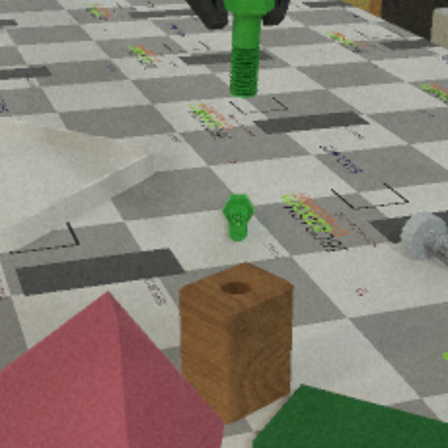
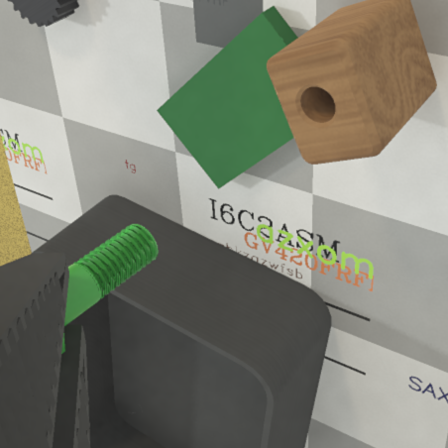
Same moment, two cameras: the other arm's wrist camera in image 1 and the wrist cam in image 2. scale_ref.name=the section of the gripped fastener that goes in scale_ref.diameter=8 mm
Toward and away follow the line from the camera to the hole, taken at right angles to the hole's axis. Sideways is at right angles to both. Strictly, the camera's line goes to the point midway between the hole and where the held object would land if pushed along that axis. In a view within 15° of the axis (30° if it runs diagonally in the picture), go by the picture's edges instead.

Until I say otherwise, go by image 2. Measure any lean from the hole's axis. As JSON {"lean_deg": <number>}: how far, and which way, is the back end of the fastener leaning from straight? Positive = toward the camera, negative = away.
{"lean_deg": -4}
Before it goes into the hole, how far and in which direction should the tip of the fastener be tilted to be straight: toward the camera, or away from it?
4° away from the camera
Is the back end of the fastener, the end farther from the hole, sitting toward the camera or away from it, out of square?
Away from it
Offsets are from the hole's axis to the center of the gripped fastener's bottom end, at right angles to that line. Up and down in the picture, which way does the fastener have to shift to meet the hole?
Down
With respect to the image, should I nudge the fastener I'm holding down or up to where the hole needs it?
down
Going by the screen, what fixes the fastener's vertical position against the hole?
Bring it lower
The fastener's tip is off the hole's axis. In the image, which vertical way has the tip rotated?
Down
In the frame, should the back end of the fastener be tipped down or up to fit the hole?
down
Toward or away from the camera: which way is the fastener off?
Away from the camera
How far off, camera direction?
3 mm too far from the camera.
